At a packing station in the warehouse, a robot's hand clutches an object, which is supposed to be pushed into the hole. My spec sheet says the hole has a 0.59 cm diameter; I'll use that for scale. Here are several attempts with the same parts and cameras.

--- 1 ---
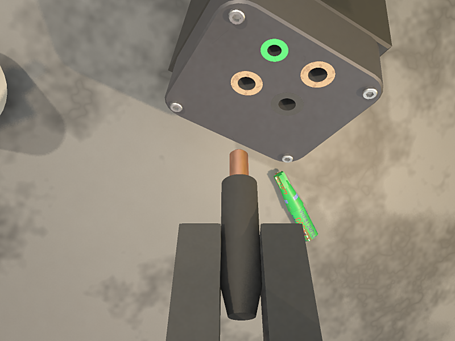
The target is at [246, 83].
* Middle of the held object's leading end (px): [238, 153]
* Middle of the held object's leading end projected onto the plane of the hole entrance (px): [248, 89]
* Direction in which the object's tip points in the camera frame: [0.00, -0.81, 0.58]

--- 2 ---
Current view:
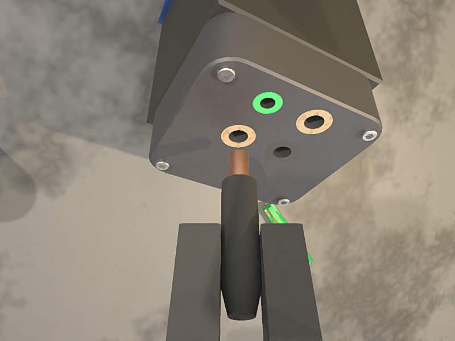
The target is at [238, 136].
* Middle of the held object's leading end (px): [238, 153]
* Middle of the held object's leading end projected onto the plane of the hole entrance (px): [238, 136]
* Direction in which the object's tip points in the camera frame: [0.00, -0.81, 0.58]

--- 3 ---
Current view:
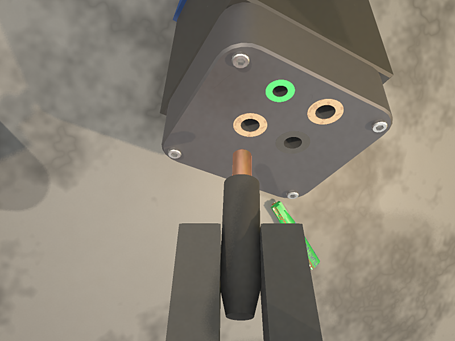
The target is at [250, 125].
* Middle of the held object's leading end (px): [242, 153]
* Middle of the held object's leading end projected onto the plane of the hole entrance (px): [242, 126]
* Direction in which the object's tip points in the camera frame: [0.03, -0.82, 0.58]

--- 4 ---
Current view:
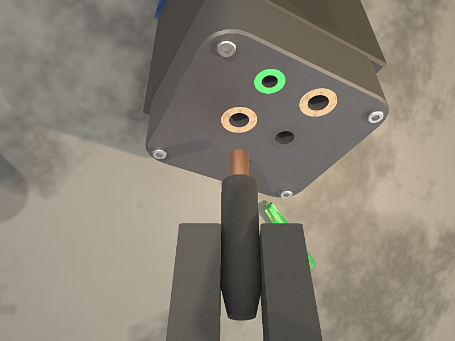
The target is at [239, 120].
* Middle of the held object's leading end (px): [238, 153]
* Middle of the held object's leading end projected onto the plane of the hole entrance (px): [237, 136]
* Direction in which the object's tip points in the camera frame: [0.00, -0.81, 0.58]

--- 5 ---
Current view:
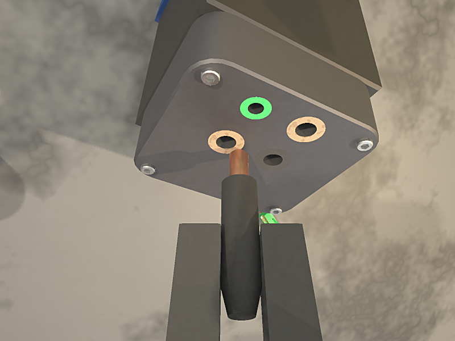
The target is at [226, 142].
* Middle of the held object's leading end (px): [238, 153]
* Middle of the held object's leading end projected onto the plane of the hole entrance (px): [238, 150]
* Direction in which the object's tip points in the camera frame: [0.00, -0.81, 0.58]

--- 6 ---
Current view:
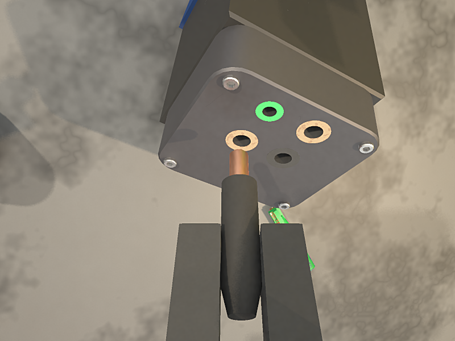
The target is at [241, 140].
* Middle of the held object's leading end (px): [238, 153]
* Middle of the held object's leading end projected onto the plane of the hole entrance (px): [241, 127]
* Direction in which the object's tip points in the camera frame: [0.00, -0.81, 0.58]

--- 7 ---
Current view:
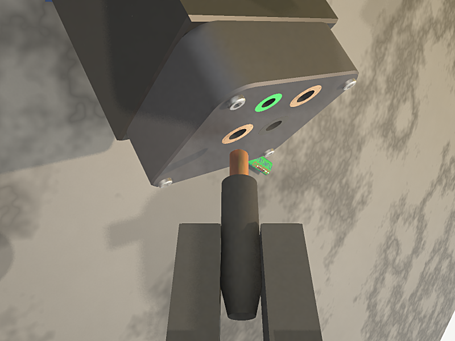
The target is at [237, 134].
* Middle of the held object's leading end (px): [238, 153]
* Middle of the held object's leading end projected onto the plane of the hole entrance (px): [230, 137]
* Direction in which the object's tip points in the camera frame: [0.00, -0.81, 0.58]

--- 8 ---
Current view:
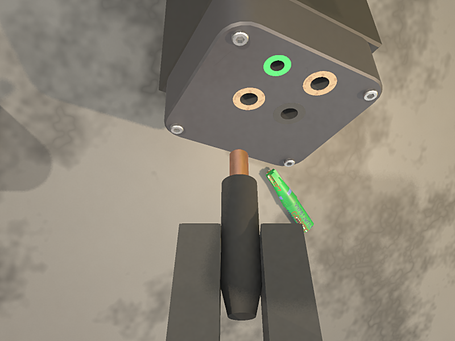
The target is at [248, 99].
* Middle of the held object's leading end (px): [238, 153]
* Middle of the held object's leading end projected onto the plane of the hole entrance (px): [235, 97]
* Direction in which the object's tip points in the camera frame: [0.00, -0.81, 0.58]
